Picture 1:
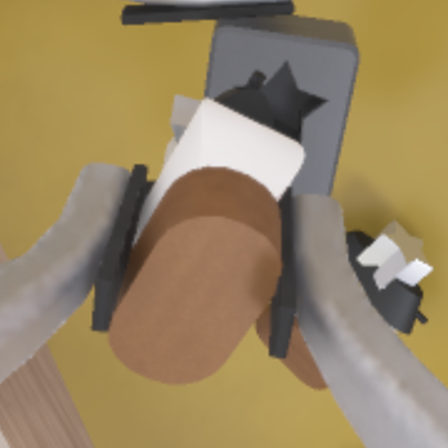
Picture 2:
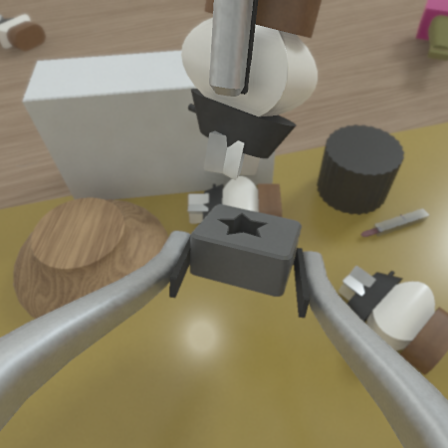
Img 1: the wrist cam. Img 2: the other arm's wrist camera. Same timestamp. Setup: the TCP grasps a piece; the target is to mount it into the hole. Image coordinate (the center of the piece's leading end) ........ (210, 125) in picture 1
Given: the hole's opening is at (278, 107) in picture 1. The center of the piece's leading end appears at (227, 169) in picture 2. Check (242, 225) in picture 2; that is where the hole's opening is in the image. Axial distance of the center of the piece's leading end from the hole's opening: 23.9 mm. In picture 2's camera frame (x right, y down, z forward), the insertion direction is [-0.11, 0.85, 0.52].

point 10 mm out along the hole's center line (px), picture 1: (278, 126)
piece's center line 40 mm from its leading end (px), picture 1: (196, 260)
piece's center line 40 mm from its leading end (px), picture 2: (259, 14)
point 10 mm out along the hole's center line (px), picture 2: (246, 199)
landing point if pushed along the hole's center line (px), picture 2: (221, 238)
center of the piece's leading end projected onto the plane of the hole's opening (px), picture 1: (218, 80)

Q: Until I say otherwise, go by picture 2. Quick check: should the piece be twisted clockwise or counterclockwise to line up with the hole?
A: counterclockwise

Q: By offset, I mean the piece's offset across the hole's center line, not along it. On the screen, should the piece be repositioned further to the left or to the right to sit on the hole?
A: It should be repositioned further to the right.

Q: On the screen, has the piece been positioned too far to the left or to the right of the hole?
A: It has been positioned too far to the left.

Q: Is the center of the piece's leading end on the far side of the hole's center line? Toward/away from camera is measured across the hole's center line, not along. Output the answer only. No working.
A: no

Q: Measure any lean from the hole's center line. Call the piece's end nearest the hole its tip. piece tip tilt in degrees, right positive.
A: -6

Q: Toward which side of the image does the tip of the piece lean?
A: Left

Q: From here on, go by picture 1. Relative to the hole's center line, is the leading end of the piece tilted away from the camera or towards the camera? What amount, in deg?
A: towards, 6 deg

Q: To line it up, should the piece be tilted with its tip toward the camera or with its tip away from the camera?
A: Tilt it 6° with its tip away from the camera.
